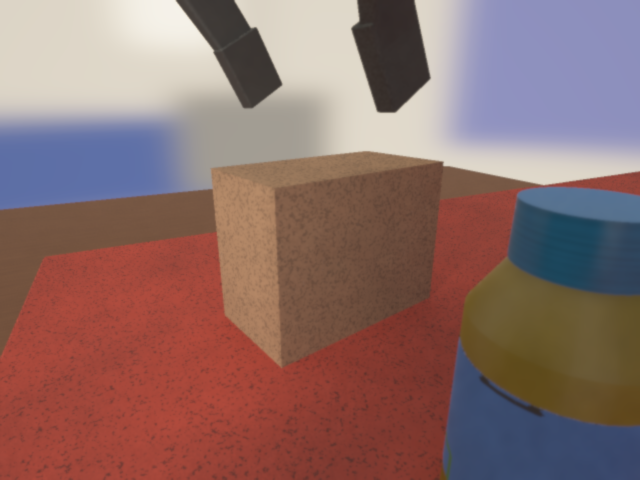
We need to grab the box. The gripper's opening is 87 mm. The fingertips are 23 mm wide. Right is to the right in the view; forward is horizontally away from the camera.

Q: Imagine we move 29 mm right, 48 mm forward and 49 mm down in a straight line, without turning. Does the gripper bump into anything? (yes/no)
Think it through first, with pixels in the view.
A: Path of the gripper's tip: (321, 96) to (366, 178)
Height above the table: 111 mm to 61 mm
After 40 mm, a finger hits the box at (402, 168).
Answer: yes
